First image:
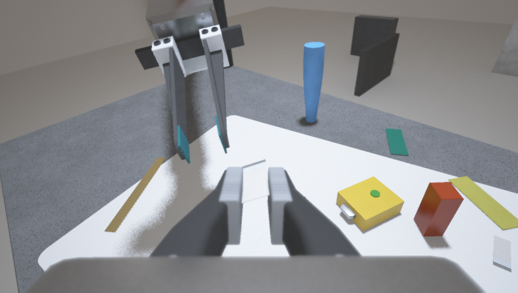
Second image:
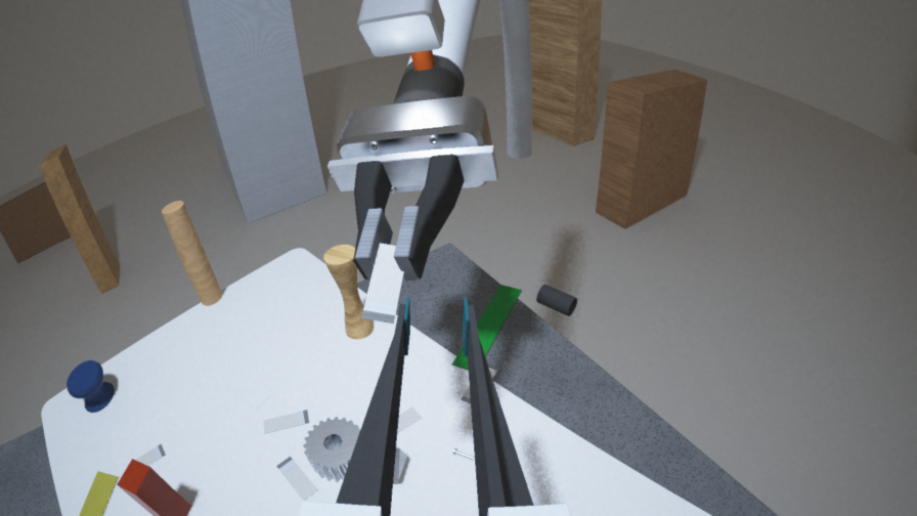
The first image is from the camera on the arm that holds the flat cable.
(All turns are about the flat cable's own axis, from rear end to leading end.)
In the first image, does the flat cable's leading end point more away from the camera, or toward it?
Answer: Away

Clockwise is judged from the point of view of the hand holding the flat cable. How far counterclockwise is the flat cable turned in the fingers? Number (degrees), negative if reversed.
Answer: 19

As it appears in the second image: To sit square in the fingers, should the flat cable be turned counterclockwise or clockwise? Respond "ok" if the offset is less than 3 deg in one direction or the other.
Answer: Counterclockwise

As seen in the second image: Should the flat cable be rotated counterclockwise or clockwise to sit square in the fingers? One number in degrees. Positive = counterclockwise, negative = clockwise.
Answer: 19
